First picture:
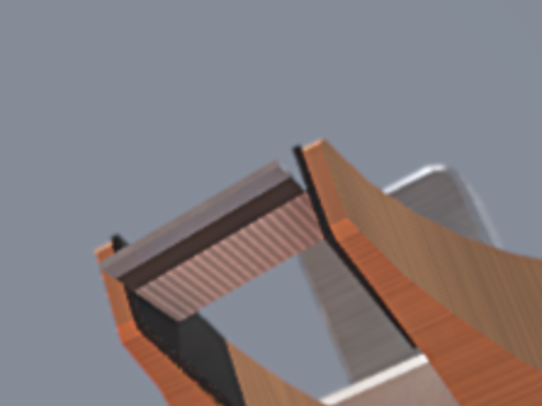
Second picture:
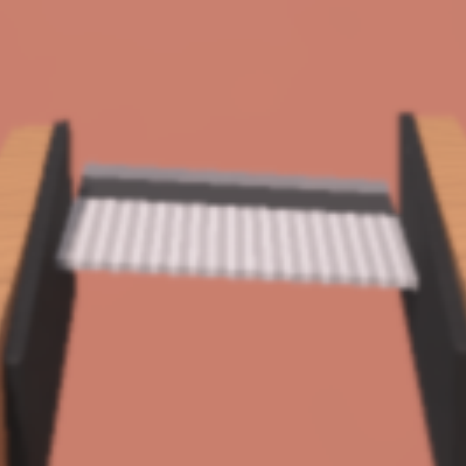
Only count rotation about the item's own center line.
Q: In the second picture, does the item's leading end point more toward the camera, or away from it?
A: Away

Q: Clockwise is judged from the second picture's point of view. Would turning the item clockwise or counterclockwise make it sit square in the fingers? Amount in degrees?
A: Counterclockwise, 4.7°

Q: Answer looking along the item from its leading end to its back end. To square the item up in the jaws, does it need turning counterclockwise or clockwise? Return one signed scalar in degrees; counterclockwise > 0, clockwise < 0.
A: -4.7

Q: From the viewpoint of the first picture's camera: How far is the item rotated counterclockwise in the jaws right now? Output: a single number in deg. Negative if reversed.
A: 4.7
